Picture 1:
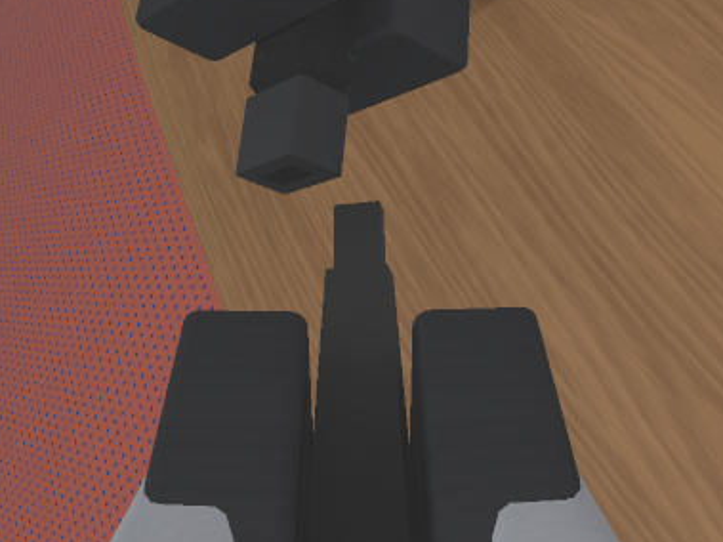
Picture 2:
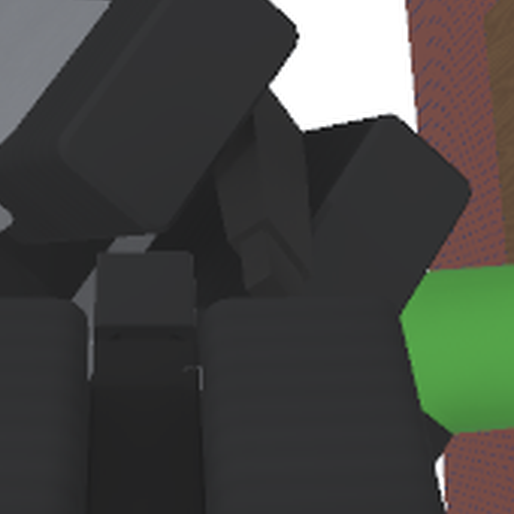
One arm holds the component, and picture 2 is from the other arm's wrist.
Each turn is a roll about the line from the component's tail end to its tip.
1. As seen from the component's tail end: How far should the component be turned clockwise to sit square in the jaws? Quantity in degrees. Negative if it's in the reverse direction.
12
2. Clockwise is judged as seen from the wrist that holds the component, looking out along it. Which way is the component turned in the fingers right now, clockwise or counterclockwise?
Counterclockwise
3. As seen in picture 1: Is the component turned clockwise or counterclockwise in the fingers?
Counterclockwise
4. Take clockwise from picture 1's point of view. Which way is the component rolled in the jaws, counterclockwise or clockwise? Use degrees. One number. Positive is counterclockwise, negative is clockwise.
12
